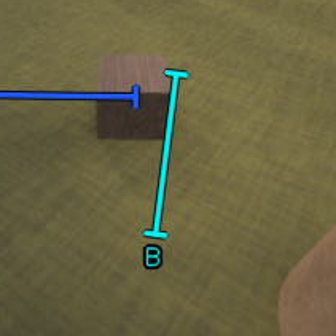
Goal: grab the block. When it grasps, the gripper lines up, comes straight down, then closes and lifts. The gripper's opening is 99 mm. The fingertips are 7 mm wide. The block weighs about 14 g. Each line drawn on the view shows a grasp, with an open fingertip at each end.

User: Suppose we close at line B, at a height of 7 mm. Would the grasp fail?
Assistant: Yes.
